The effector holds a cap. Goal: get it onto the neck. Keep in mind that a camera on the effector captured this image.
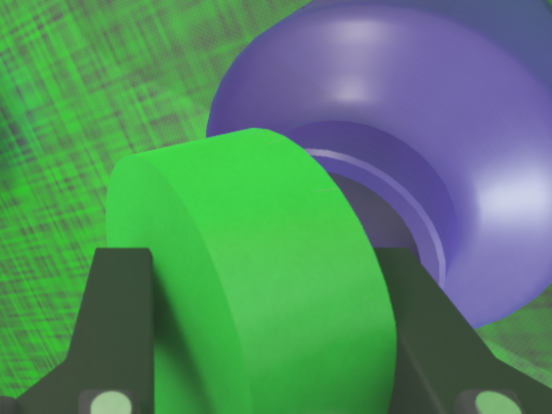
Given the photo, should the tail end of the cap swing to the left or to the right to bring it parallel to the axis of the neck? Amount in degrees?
right, 32.0°
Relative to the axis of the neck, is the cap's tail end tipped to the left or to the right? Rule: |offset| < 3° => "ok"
left
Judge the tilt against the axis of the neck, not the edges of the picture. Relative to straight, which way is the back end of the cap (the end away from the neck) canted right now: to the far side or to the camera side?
Far side
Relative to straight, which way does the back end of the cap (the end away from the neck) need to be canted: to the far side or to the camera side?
Camera side
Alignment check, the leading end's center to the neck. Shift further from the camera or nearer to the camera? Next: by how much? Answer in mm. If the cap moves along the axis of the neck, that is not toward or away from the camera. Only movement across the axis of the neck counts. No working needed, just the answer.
further, 12.8 mm
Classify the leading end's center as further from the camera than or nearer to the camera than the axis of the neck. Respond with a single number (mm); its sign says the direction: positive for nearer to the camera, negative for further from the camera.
12.8
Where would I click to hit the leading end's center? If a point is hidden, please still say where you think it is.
[282, 278]
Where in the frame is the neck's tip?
[323, 251]
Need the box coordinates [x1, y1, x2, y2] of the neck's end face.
[228, 155, 439, 342]
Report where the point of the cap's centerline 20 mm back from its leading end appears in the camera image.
[183, 311]
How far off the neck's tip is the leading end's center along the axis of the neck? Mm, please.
30.0 mm
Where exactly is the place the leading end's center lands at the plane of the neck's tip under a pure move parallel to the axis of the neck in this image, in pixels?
[331, 202]
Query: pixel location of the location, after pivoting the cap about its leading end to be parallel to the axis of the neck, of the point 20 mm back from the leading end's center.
[236, 350]
